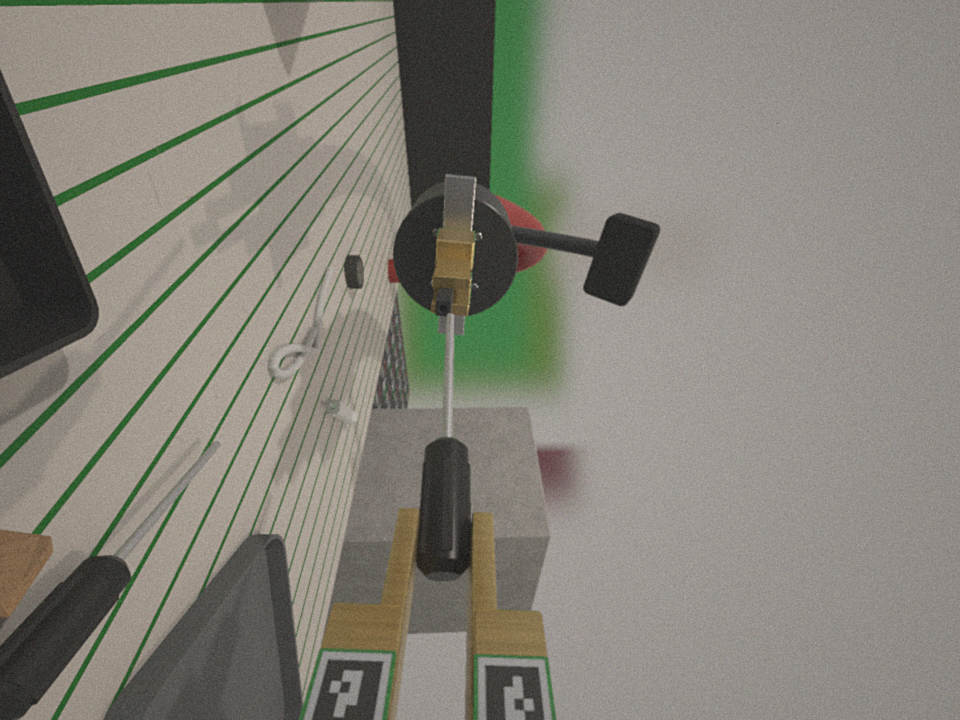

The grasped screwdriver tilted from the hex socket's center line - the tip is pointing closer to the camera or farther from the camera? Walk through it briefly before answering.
If it were straight, the grasped screwdriver would be seen about 25° from end-on
It's seen about 42° from end-on
Its rear end leans 42 - 25 = 17° farther from the camera, so its tip points closer to the camera
Final answer: closer
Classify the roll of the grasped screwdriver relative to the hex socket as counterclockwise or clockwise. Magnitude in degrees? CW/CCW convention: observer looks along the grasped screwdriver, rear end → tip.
Unclear from this view: probably between 27 degrees clockwise and 6 degrees counterclockwise. I'd look again from closer, or from another side.
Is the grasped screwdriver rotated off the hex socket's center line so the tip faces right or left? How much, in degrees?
left, 4 degrees
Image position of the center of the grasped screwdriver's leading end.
(450, 315)
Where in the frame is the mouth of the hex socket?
(443, 308)
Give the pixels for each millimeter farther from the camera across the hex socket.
1.8
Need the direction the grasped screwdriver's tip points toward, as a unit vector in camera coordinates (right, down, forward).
[-0.03, -0.74, 0.67]
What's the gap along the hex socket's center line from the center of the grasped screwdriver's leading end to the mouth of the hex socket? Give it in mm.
7.7 mm
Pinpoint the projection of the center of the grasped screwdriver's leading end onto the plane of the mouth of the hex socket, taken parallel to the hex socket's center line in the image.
(451, 309)
